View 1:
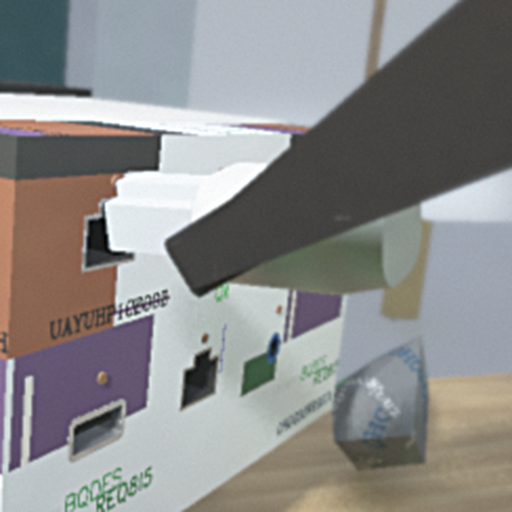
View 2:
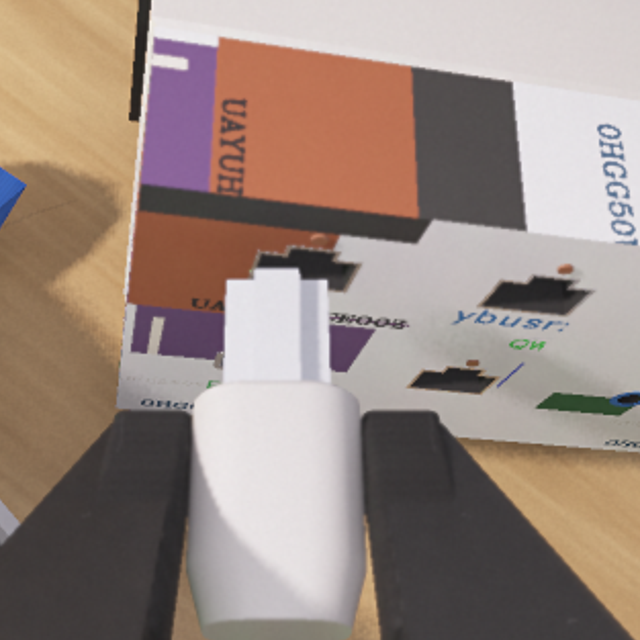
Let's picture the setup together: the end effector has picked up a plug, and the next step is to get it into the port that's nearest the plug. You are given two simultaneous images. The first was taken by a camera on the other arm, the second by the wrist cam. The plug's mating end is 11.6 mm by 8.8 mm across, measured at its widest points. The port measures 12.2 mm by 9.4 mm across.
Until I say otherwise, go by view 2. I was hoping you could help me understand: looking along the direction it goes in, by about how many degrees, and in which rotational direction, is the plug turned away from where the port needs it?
11° counterclockwise
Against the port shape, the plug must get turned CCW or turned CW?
CW
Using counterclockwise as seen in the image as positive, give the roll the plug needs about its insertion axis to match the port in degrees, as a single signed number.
-11
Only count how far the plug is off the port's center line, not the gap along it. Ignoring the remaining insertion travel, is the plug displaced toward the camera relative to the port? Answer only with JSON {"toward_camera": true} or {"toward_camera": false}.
{"toward_camera": true}
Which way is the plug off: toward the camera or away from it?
Toward the camera, 6 mm.
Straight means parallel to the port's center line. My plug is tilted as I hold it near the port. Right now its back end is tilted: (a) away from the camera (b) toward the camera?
b
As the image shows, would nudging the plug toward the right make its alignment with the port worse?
No
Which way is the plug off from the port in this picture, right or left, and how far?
Left, 3 mm
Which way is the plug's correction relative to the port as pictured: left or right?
Right
